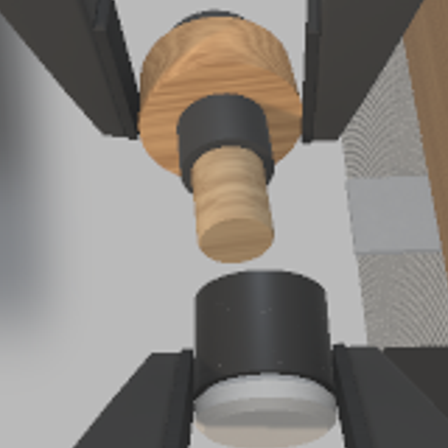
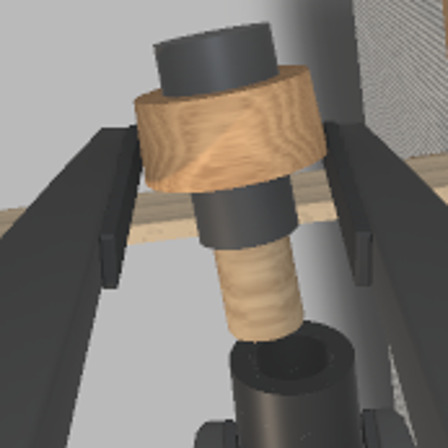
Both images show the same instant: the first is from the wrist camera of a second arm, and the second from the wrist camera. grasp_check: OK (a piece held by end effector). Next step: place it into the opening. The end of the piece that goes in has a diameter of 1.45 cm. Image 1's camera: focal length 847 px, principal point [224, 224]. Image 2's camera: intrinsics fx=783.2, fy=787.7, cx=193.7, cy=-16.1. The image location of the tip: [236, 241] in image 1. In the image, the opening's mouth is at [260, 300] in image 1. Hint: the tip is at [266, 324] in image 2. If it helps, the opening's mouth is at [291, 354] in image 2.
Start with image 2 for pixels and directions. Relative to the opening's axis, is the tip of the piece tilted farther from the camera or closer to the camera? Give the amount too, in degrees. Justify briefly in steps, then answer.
If it were straight, the piece would be seen about 59° from end-on
It's seen about 67° from end-on
Its back end leans 67 - 59 = 8° farther from the camera, so its tip points closer to the camera
=> Closer, 8°

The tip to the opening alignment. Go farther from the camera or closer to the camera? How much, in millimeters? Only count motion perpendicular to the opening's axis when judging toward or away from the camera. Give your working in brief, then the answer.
Image 2: tip at [266, 324], opening at [291, 354]
Image 1: tip at [236, 241], opening at [260, 300]
Let g be the gap along the axis, d the offset away from image 2's camera, and s the offset to the right in image 2
s ≈ -4.0 mm
In image 2 it looks 5.5 mm out along the axis: 0.84 g + 0.54 d + 0.01 s = 5.5
In image 1 it looks 11.2 mm out along the axis: 0.9 g - 0.44 d = 11.2
Solving: g = 9.9 mm, d = -5.2 mm
=> Farther, 5.2 mm

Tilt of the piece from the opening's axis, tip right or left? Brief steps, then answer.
Tip at [266, 324]
50 mm back along its center line: [216, 60]
If it were straight, that would be at [238, 62]
The difference has a component of 22.5 px left
At about 5.44 px/mm, that's 22.5 / 5.44 = 4.1 mm
Its back end leans asin(4.1 / 50) = 5° that way, so its tip points right
=> Right
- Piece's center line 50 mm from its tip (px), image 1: [214, 65]
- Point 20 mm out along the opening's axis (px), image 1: [256, 209]
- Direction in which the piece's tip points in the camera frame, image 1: [0.09, 0.78, -0.62]
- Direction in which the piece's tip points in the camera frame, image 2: [0.19, 0.98, -0.01]
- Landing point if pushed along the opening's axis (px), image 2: [272, 373]
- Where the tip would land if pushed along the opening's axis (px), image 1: [237, 288]
